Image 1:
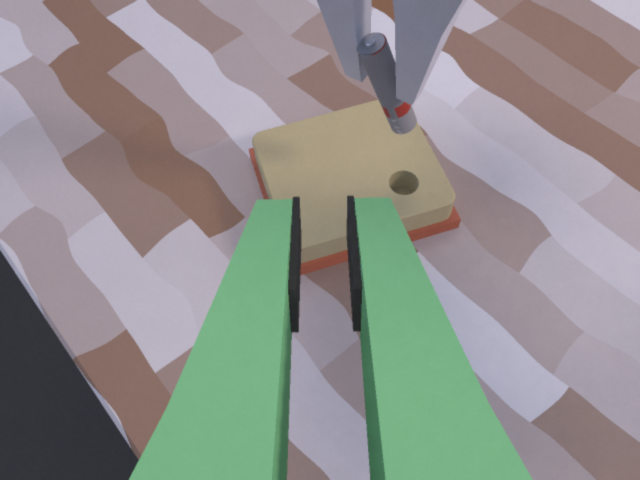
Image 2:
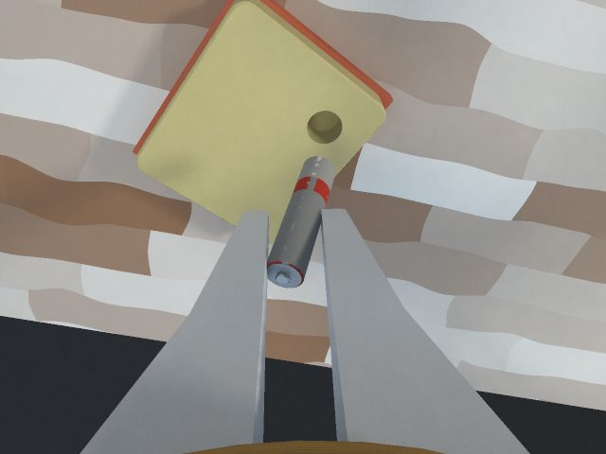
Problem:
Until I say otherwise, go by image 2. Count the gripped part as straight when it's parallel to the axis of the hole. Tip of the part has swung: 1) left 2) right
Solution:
2
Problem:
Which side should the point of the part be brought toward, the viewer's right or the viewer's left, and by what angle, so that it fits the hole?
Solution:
The viewer's left, 17°
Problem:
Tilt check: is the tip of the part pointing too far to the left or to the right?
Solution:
right
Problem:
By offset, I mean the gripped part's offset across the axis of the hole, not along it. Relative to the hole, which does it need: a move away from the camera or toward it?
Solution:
away
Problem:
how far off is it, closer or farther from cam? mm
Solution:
closer, 1.8 mm
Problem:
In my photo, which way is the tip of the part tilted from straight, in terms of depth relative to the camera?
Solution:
Toward the camera
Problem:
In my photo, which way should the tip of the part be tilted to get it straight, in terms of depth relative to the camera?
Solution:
Away from the camera
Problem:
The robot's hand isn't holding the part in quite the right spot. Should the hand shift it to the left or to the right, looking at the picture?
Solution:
It should shift it to the right.
